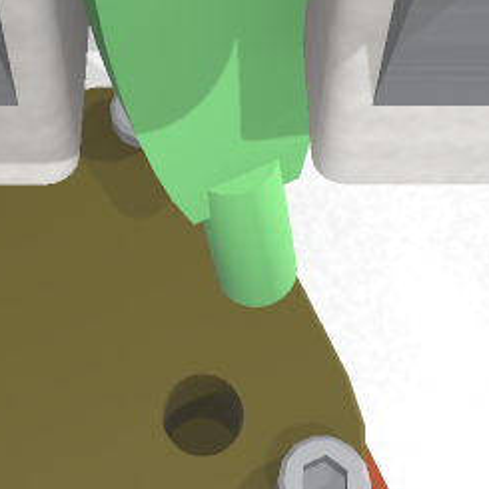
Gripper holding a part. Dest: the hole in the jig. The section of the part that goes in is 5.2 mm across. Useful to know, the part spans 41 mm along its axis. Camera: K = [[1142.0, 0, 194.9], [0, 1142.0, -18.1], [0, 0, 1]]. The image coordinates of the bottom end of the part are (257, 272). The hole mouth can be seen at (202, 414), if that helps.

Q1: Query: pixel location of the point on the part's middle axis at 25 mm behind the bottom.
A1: (202, 9)

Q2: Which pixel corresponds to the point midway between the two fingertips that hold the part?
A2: (195, 22)

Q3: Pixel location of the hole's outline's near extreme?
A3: (199, 456)

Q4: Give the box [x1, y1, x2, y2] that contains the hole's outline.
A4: [161, 373, 243, 456]

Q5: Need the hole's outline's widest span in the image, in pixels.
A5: 83 px

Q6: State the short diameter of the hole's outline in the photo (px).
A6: 81 px

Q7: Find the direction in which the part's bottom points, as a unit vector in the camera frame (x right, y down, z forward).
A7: [0.15, 0.70, 0.70]

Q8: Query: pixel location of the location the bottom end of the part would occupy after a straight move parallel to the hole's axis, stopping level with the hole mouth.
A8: (248, 358)

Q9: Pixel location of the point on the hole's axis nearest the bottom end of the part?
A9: (203, 334)

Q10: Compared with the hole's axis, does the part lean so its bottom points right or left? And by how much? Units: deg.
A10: right, 9 deg

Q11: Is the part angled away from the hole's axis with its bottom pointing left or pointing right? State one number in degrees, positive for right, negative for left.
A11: 9

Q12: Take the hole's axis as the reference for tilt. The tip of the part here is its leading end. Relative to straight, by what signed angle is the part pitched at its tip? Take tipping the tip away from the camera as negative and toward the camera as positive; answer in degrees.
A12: +5°

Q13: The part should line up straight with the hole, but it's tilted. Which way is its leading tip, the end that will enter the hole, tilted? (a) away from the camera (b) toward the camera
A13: b

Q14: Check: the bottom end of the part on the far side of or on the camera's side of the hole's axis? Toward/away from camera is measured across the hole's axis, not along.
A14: far side
